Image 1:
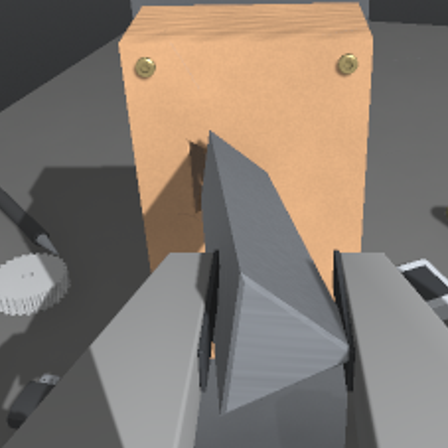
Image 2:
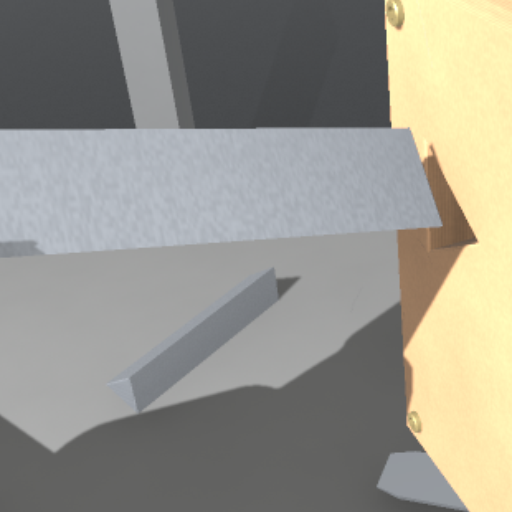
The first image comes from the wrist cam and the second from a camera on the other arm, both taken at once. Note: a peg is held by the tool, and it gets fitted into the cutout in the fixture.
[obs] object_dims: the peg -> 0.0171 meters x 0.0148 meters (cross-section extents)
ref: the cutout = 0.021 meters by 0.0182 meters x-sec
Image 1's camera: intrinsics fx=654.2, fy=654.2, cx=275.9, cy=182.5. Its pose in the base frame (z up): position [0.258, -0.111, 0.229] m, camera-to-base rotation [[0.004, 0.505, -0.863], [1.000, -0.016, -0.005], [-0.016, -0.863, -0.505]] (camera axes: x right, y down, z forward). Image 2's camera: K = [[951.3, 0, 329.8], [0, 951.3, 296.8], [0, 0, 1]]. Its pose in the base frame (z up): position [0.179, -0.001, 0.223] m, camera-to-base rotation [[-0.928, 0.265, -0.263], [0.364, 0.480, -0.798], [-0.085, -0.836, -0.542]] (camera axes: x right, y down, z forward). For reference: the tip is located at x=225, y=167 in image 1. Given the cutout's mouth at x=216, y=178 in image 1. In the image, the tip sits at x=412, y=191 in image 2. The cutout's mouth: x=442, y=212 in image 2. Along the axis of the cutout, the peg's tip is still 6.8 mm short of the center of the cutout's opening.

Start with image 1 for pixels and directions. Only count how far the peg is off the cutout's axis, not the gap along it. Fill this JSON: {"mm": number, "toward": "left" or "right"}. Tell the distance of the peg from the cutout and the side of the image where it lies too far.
{"mm": 2, "toward": "right"}

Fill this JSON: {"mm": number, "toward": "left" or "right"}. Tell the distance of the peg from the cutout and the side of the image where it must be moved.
{"mm": 2, "toward": "left"}

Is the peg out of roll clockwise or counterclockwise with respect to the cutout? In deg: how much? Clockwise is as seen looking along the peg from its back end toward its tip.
clockwise, 10°

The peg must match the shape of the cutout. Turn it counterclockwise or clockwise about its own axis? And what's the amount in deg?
counterclockwise, 10°

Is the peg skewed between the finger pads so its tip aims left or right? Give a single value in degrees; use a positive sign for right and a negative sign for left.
-8

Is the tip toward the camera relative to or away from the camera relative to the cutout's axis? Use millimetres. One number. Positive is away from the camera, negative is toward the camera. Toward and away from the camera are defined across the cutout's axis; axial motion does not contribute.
-8

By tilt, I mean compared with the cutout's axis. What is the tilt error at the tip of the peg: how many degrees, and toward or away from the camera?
17° away from the camera

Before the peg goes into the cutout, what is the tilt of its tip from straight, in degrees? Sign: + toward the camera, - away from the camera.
-17°
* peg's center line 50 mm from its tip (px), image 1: x=244, y=236
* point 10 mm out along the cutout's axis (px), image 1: x=212, y=200
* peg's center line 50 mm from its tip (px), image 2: x=100, y=205
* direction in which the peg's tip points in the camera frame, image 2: [0.86, -0.09, 0.50]
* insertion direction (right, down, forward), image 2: [0.93, -0.26, 0.26]
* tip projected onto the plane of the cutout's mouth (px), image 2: x=451, y=181
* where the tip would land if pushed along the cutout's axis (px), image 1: x=227, y=153

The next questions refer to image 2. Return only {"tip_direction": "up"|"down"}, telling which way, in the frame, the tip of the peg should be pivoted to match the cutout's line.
{"tip_direction": "up"}

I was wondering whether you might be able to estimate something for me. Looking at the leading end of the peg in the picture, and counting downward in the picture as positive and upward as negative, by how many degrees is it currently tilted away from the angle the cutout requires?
+9°

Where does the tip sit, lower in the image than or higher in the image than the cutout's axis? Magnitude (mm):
higher, 4 mm

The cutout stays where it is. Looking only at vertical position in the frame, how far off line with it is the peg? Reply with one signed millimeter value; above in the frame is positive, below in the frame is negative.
+4 mm
